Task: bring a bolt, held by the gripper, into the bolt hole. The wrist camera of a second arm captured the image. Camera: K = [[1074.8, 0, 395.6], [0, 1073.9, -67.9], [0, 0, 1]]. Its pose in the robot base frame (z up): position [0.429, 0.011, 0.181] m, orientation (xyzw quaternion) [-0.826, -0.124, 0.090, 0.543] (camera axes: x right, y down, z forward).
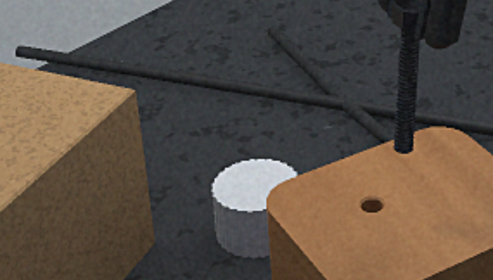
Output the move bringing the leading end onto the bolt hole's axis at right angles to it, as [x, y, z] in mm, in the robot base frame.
[-7.9, 2.9, 0.0]
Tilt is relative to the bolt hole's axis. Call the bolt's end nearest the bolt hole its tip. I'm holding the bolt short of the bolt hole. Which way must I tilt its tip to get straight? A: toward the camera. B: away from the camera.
B
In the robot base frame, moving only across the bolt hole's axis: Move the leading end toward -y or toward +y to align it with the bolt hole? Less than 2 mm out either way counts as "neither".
+y
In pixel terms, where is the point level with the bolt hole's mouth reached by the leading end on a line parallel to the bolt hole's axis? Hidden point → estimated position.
(404, 220)
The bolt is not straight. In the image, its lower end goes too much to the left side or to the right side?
left
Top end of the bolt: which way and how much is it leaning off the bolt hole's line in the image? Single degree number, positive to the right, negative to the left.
3.9°
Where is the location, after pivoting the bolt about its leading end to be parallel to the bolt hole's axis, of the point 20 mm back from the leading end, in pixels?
(402, 60)
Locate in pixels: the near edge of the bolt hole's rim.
(371, 211)
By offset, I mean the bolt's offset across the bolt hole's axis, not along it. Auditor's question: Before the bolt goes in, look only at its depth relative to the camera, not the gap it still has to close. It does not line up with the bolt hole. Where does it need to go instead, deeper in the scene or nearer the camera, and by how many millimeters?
Deeper in the scene, 5.3 mm
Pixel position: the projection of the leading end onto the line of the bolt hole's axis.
(370, 134)
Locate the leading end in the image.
(403, 149)
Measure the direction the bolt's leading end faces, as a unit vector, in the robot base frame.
[-0.04, -0.10, -0.99]
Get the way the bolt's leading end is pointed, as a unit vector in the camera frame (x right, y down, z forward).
[-0.05, 0.95, 0.32]
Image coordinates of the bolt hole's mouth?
(371, 204)
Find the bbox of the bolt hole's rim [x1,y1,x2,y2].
[360, 197, 383, 211]
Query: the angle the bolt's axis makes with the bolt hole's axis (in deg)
6.1
